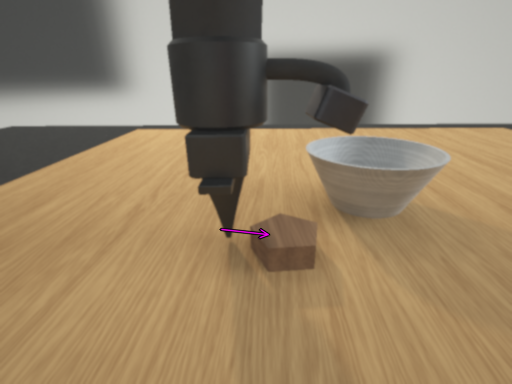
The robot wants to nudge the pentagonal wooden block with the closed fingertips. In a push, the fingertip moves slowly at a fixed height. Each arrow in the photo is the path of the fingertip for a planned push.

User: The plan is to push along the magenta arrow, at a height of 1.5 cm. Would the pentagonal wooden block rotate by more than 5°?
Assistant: No.
